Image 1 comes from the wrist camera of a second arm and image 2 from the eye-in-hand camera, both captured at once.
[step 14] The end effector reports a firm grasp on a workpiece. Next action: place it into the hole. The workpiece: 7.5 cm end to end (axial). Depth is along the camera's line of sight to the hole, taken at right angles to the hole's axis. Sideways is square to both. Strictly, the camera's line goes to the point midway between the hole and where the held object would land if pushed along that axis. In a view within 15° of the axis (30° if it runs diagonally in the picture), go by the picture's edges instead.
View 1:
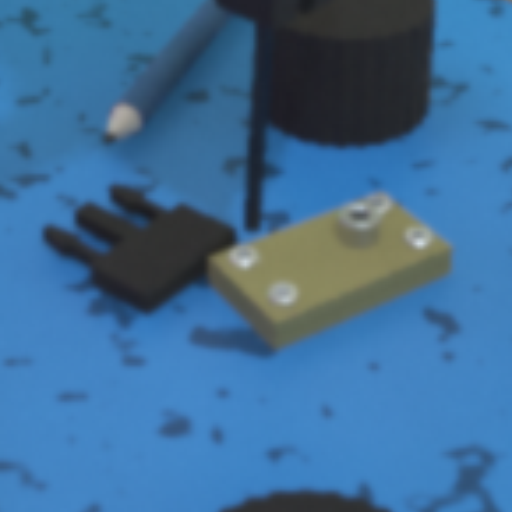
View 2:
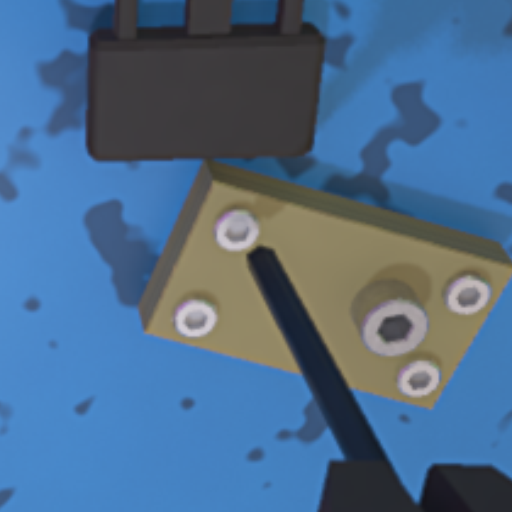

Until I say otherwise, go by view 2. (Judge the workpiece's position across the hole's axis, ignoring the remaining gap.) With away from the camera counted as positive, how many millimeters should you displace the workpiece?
21 mm
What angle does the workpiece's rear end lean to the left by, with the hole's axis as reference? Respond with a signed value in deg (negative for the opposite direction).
-3
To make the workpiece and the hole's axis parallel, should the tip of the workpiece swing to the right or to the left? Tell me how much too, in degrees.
3° right
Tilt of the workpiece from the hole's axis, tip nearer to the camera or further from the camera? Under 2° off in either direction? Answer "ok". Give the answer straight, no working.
nearer
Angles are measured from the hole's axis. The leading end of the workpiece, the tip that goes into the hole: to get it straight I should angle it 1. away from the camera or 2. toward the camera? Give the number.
1
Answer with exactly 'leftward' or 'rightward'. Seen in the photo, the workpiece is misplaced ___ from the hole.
leftward
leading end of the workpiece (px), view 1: (251, 228)
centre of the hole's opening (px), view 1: (359, 213)
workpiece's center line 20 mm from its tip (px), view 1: (256, 146)
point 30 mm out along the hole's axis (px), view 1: (364, 93)
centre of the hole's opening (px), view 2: (395, 329)
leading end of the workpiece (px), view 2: (259, 256)
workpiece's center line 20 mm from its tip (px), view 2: (303, 338)
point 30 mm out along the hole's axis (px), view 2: (465, 459)
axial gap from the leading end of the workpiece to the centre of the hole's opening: 2 mm
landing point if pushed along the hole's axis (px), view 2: (257, 250)
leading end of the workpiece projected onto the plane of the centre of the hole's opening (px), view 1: (251, 235)
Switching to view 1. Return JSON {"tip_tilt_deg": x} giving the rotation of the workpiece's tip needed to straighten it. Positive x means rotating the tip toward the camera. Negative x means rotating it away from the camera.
{"tip_tilt_deg": -2}
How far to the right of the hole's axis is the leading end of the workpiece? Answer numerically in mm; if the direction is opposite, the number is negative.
-23
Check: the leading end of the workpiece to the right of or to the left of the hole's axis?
left
